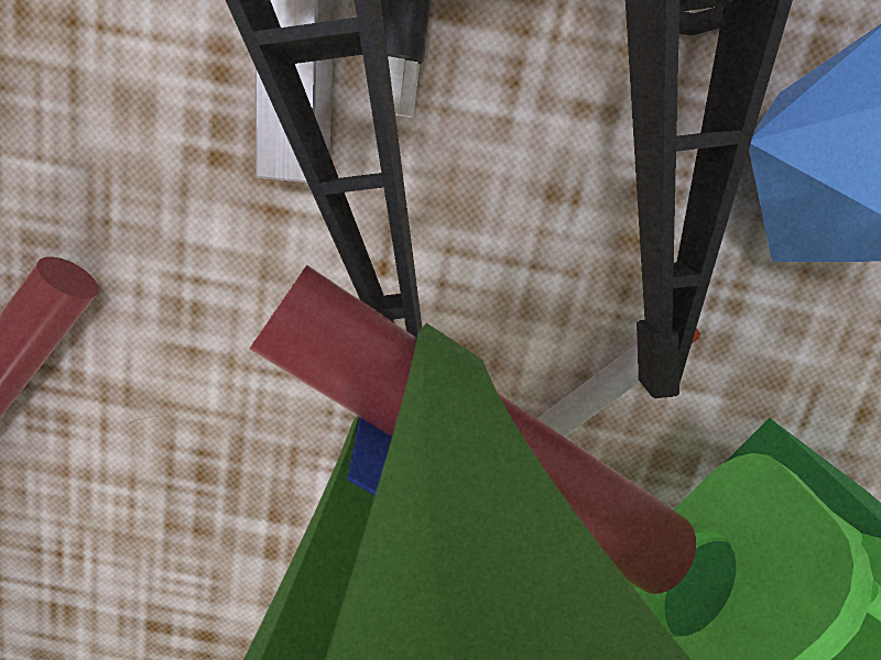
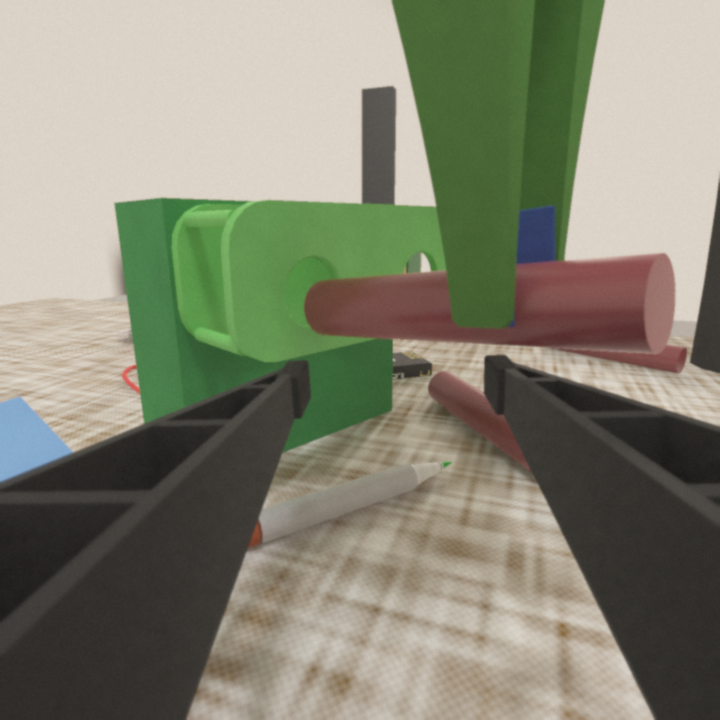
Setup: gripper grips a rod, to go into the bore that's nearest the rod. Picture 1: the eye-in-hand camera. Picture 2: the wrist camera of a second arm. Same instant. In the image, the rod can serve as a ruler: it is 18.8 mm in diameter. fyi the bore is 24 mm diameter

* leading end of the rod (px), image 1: (661, 552)
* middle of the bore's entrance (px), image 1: (689, 579)
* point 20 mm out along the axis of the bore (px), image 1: (618, 530)
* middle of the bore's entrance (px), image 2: (314, 292)
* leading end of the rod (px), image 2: (326, 307)
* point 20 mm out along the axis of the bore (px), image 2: (354, 298)
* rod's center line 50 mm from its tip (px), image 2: (446, 306)
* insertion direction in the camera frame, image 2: [-0.70, -0.19, 0.69]
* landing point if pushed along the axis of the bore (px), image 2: (315, 305)
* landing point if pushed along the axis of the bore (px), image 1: (682, 566)

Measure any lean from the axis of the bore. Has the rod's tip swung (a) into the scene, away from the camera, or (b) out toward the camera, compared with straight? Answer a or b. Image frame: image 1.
a

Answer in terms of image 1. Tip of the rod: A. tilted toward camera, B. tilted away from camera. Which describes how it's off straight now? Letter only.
B

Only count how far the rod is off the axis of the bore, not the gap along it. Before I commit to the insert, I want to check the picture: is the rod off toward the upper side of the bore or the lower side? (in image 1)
It's off toward the upper side in the picture.

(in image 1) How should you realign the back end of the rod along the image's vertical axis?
Tilt it up

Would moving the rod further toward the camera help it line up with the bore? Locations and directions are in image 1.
Yes

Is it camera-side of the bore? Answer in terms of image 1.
No.
